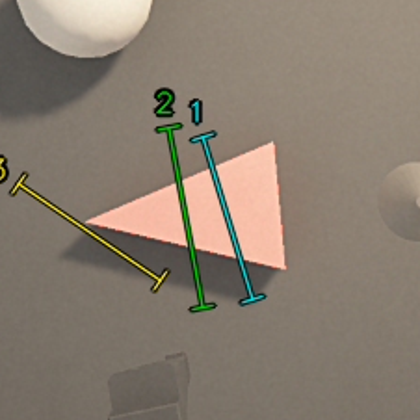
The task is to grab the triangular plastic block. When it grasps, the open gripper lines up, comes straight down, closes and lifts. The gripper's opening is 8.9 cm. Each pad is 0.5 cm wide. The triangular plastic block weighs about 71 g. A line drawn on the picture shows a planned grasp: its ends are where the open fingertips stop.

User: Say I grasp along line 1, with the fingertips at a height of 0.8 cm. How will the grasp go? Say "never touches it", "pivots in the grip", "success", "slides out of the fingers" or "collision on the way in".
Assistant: success
